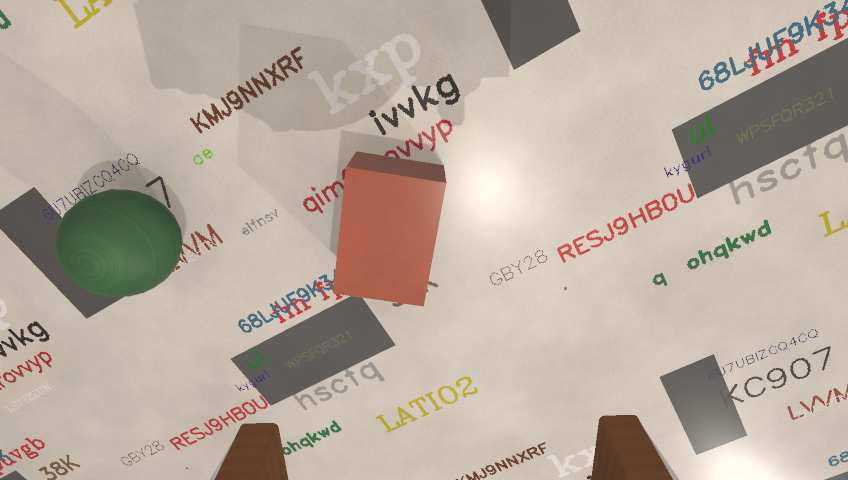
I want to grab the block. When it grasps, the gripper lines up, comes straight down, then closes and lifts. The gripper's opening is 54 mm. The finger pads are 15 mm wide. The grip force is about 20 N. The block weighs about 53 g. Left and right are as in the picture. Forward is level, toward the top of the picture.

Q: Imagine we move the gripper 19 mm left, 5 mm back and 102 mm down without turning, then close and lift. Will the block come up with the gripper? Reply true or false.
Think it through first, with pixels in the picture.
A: Open fingertips: [310, 253] and [453, 249]
Their height above the table: 38 mm
Way in: clear.
Between the pads: nothing. They close 9 mm short of it.
Answer: false

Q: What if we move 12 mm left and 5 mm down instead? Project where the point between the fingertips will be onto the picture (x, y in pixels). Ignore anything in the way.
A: [373, 436]

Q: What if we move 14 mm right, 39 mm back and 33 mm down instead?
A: [486, 469]

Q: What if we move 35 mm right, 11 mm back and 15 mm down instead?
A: [600, 442]

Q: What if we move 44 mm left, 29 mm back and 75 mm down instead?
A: [304, 346]

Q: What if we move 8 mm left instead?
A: [395, 457]
